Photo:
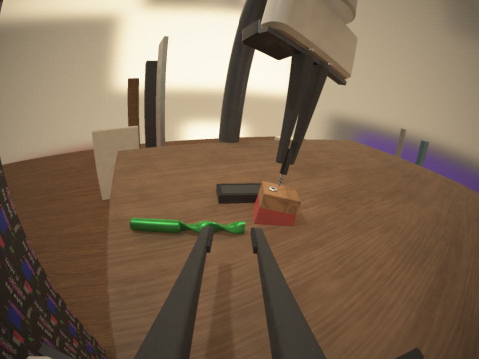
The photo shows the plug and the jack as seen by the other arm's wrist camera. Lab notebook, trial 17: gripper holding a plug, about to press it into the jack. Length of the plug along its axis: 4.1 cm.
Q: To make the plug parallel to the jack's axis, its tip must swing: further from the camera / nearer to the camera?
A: Further
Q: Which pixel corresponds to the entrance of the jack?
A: (273, 188)
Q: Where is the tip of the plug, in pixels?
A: (279, 186)
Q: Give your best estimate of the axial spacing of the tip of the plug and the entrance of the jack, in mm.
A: 2.3
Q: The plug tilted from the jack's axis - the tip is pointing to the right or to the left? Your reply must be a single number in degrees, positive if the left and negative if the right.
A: -2
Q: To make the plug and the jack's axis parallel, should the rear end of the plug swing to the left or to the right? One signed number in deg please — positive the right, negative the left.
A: +2
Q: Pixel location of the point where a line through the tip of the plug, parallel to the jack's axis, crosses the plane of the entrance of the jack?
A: (278, 188)
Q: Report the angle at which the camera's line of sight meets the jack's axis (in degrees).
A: 68
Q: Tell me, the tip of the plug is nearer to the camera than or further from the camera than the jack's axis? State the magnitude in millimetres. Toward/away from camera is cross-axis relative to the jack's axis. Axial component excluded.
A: Can't tell exactly from this view: probably between 4.0 mm further and 16.0 mm further. I'd look again from closer, or from another side.
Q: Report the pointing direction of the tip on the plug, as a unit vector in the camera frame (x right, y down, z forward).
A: [-0.23, 0.94, 0.25]
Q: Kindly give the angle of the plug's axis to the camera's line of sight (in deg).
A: 76
